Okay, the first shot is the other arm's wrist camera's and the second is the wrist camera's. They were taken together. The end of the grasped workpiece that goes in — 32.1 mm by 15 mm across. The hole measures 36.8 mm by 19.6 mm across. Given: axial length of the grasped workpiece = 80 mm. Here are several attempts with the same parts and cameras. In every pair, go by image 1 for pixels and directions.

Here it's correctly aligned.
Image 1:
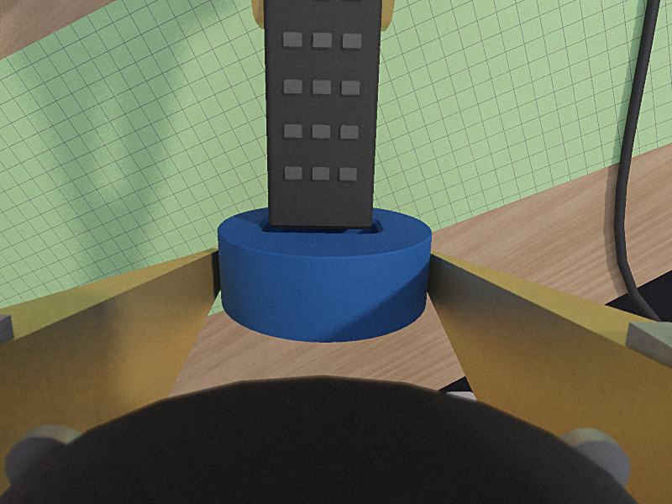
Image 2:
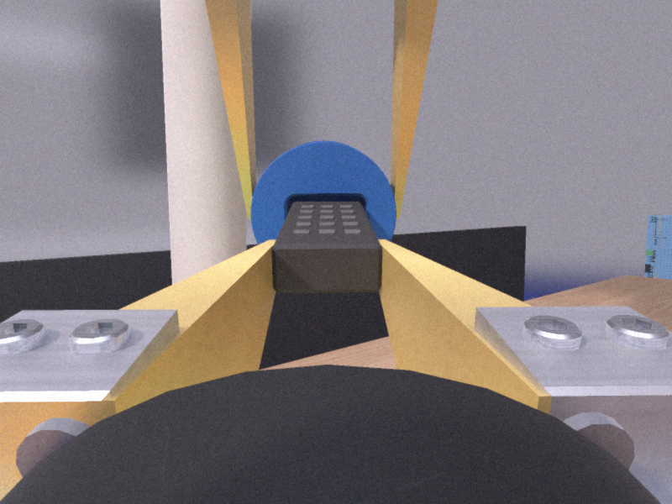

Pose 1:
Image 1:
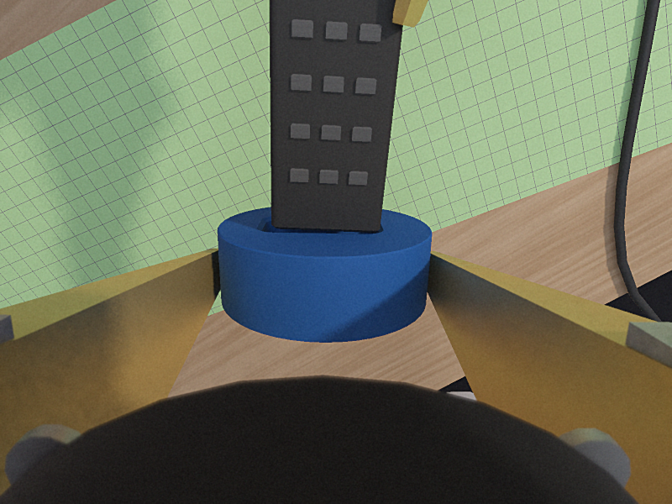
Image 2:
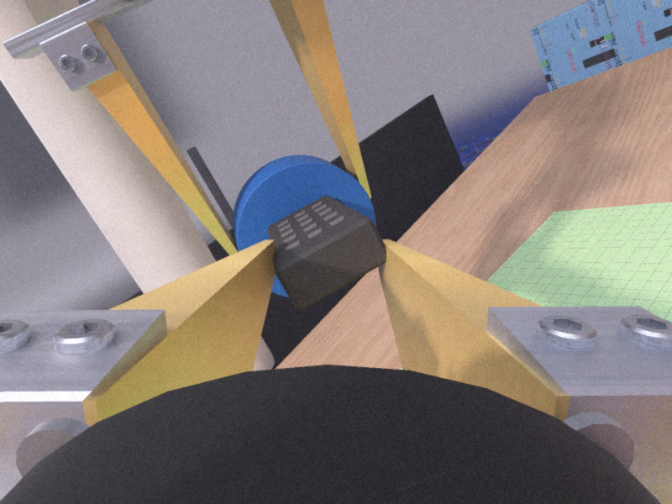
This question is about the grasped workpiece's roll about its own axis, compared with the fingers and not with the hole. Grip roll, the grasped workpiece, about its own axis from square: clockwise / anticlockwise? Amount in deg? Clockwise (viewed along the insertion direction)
anticlockwise, 28 degrees

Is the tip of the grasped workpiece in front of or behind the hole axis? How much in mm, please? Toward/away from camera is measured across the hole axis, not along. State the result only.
in front, 6.8 mm

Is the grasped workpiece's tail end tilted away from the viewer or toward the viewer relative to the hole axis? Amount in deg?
toward, 10 degrees

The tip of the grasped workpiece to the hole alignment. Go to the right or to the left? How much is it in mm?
left, 1.6 mm

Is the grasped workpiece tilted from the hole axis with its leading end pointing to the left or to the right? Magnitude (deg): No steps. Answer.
left, 2 degrees

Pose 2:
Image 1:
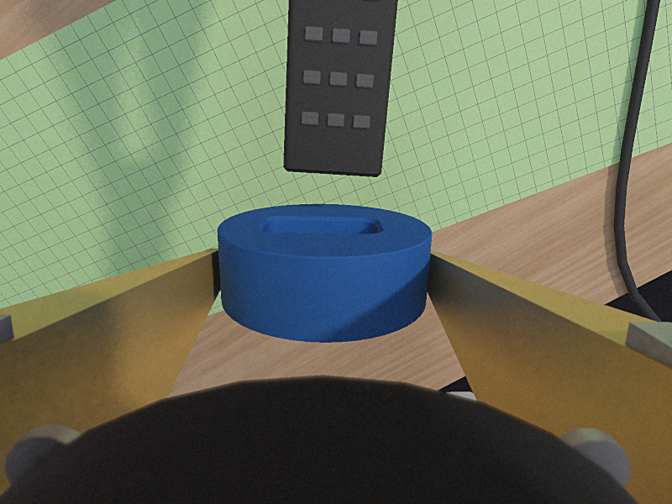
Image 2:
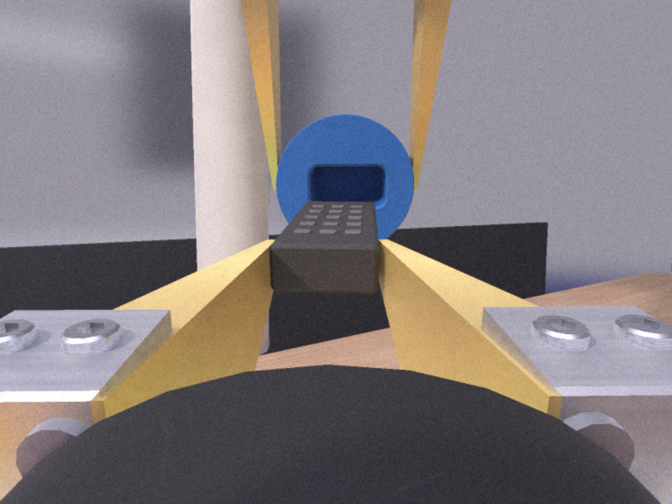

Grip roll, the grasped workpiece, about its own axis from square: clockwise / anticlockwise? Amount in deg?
0 degrees

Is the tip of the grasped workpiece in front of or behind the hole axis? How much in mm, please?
behind, 12.1 mm

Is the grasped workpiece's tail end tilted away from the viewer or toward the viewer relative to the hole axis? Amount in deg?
0 degrees

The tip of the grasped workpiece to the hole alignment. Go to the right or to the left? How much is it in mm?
left, 3.5 mm

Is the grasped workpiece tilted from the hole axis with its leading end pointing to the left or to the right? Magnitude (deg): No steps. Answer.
left, 3 degrees

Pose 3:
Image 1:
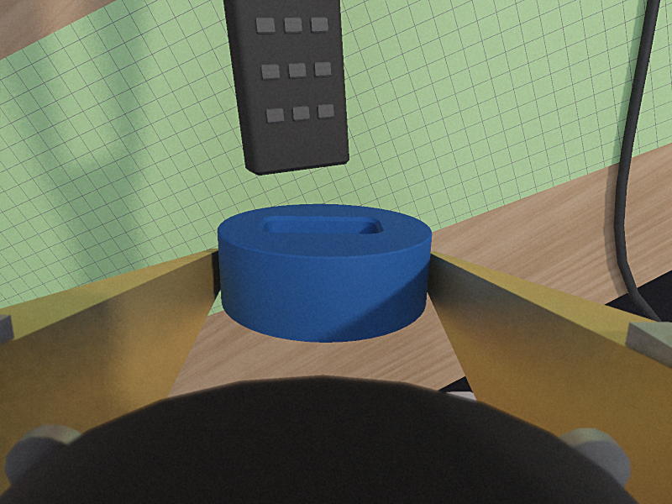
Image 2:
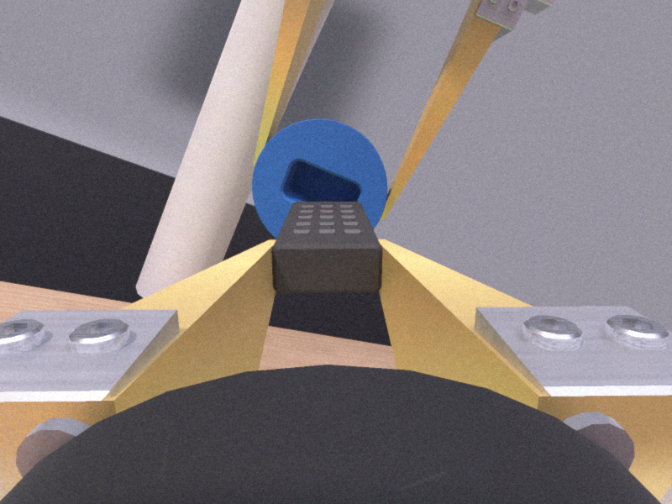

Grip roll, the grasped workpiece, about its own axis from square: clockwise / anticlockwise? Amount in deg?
0 degrees

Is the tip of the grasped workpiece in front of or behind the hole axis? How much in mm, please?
behind, 7.8 mm

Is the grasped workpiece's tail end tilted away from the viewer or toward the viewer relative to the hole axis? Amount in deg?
toward, 1 degree

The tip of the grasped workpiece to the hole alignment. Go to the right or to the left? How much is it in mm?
right, 7.4 mm

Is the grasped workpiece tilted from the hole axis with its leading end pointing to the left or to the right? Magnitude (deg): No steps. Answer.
right, 5 degrees

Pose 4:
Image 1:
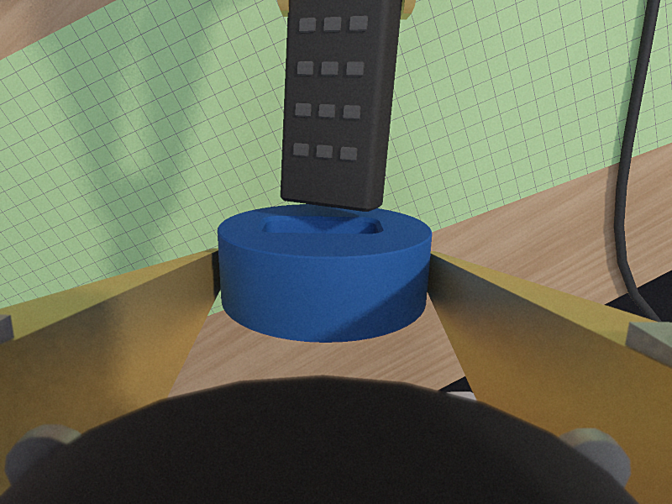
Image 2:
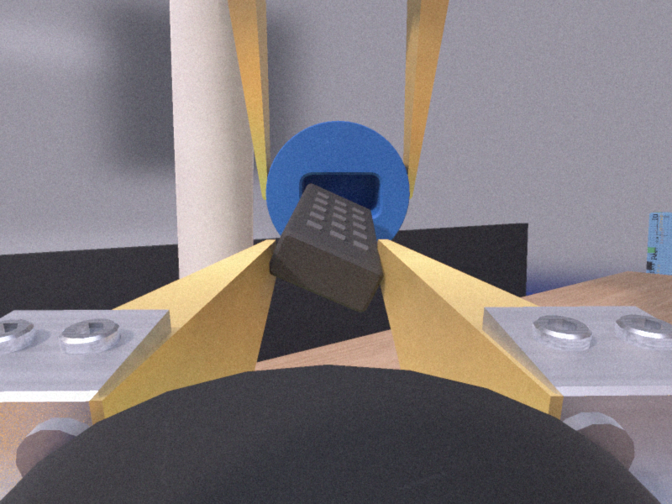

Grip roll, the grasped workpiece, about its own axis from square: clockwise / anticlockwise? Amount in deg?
clockwise, 24 degrees

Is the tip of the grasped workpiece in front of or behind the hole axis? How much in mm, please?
behind, 6.0 mm

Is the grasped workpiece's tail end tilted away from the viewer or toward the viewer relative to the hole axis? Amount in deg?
away, 3 degrees

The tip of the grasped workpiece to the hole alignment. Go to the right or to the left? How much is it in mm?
left, 3.3 mm

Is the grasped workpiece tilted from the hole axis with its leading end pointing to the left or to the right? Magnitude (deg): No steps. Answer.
left, 3 degrees

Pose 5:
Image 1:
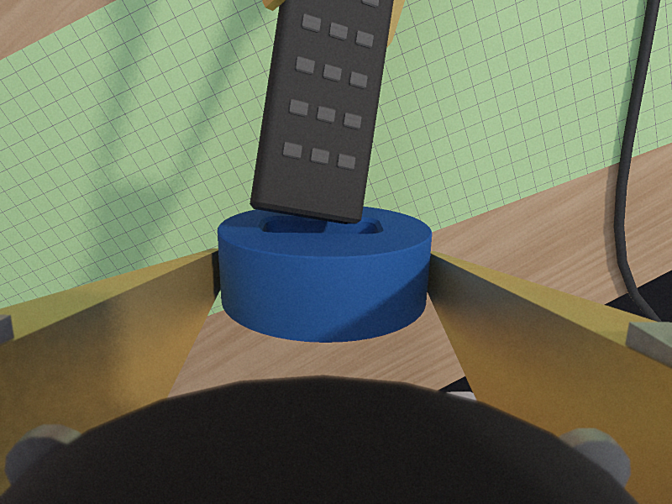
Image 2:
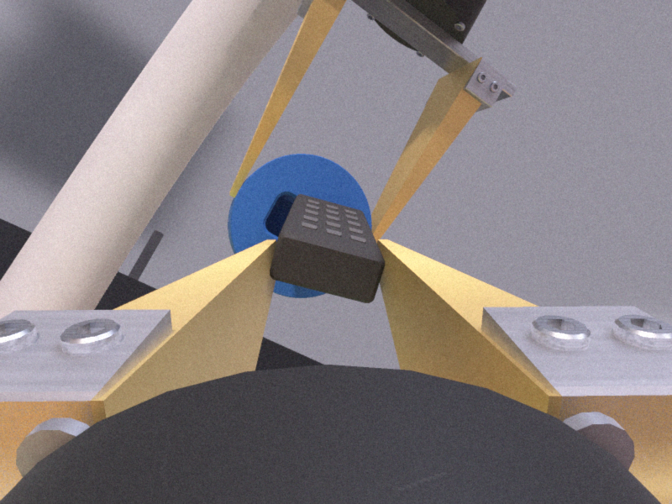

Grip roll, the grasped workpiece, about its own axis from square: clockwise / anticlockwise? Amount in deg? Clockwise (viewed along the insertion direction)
clockwise, 16 degrees

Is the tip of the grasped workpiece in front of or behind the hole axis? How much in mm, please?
in front, 8.6 mm

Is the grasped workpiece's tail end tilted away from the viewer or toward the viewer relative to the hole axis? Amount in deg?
away, 17 degrees

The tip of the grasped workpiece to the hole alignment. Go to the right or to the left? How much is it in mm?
right, 5.0 mm

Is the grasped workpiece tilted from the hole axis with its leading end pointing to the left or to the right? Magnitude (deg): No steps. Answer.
left, 8 degrees
